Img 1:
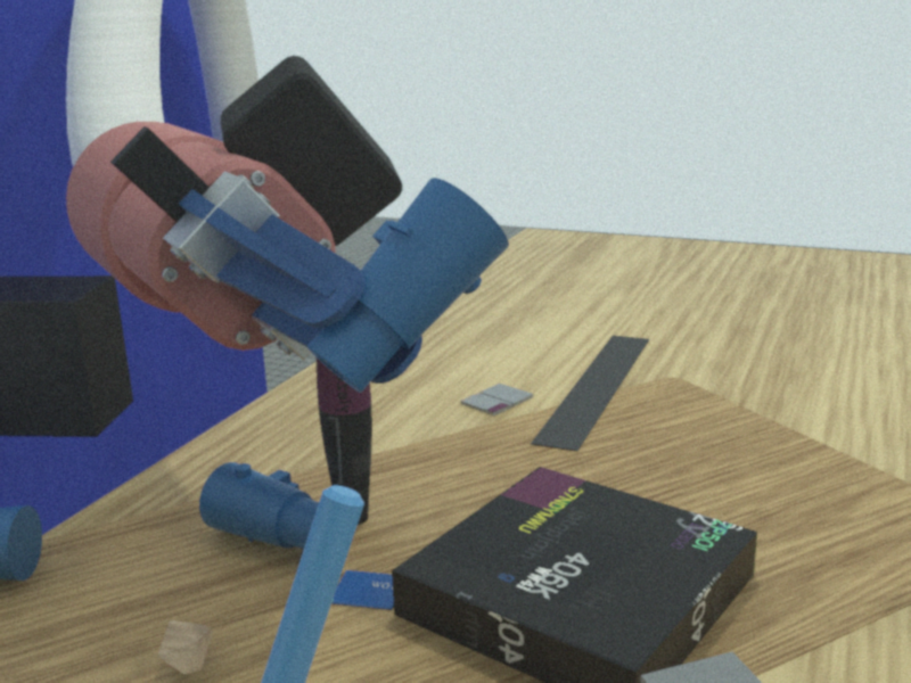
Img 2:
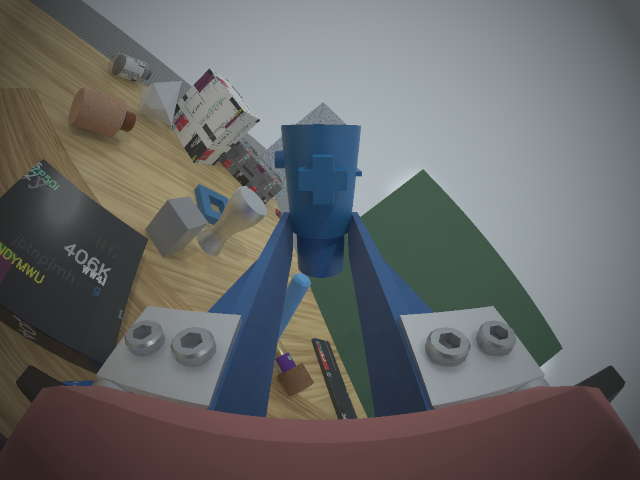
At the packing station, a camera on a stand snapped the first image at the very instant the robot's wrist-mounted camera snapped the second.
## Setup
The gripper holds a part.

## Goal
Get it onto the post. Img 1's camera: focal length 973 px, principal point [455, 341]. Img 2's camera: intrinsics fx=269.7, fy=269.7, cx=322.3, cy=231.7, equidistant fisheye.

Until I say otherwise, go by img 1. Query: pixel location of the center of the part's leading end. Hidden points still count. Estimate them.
[333, 370]
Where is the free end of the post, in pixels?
[345, 491]
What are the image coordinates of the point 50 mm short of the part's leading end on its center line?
[455, 228]
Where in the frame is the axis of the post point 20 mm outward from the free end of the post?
[370, 413]
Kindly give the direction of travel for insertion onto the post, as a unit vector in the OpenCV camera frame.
[-0.31, 0.95, 0.09]
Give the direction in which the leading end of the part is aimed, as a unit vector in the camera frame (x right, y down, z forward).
[-0.64, 0.76, -0.16]
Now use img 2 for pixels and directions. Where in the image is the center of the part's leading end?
[320, 266]
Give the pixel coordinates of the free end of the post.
[303, 277]
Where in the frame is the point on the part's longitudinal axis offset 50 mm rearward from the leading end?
[320, 139]
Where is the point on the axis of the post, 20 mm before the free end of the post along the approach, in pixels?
[319, 247]
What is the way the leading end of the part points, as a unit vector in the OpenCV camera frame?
[0.00, 0.93, 0.37]
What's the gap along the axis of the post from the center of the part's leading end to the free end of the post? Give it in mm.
23.8 mm
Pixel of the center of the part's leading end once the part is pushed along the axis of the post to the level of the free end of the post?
[297, 306]
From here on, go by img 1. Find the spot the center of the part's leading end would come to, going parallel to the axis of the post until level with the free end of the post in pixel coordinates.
[306, 455]
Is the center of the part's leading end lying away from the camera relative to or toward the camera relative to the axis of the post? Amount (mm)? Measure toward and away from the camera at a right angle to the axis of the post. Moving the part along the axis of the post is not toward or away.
Away, 22.2 mm
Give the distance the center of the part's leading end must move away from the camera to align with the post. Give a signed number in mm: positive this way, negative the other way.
-22.2
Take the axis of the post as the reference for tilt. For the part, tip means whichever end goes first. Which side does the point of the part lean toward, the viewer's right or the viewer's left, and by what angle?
The viewer's left, 23°
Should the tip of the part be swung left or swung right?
It should be swung right.
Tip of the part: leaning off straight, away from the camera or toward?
Toward
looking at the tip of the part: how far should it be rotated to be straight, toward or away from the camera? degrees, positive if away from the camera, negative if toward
+13°
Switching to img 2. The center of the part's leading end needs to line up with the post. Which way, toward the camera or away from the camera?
Away
